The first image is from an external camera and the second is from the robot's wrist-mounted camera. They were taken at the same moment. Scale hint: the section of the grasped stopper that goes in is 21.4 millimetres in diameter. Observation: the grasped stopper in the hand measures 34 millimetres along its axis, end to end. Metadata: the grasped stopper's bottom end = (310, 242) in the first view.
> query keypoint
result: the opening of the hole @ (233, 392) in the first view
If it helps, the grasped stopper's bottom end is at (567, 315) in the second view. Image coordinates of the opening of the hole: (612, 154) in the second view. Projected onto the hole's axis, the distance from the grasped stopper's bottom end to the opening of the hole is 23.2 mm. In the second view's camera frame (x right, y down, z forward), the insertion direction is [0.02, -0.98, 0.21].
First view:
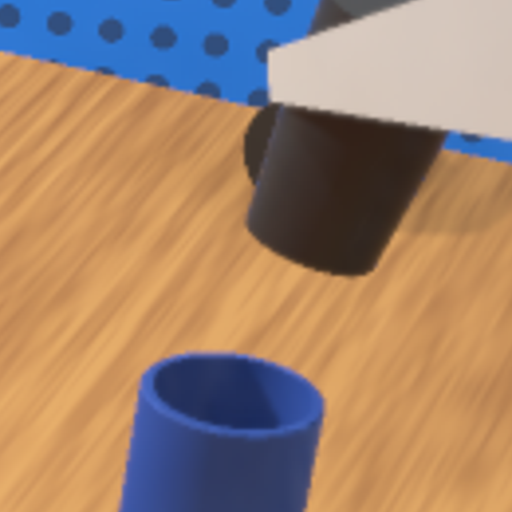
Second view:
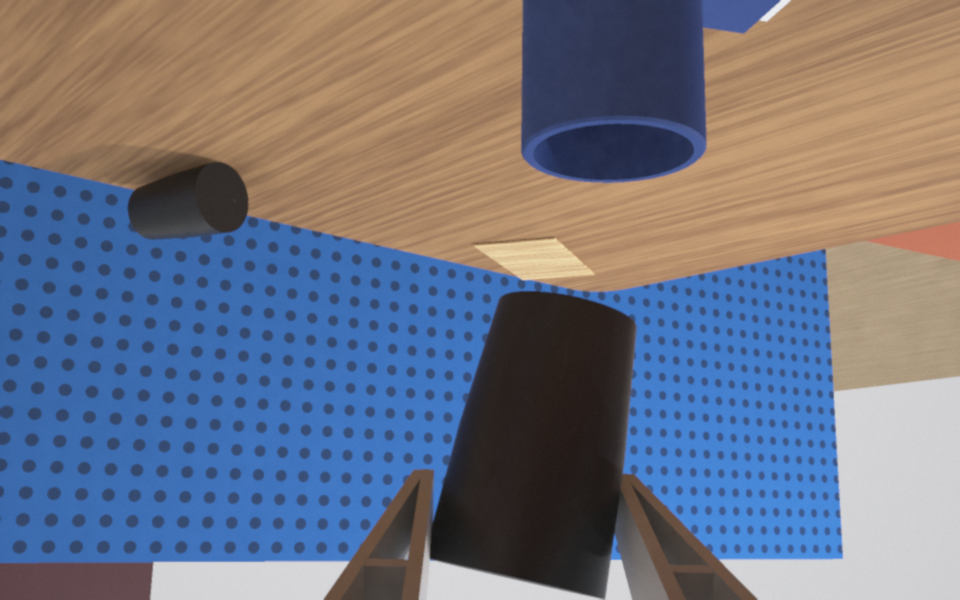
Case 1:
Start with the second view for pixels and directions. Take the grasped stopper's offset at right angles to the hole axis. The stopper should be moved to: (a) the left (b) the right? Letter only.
b
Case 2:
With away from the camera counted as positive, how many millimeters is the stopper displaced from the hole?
-2.5 mm
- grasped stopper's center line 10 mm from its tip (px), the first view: (338, 177)
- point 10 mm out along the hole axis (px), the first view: (244, 327)
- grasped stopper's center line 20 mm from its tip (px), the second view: (536, 464)
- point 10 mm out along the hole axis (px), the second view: (613, 223)
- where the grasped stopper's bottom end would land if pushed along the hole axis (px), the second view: (567, 148)
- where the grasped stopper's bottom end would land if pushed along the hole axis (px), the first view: (281, 394)
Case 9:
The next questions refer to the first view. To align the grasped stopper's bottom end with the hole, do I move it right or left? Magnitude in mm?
6.5 mm left
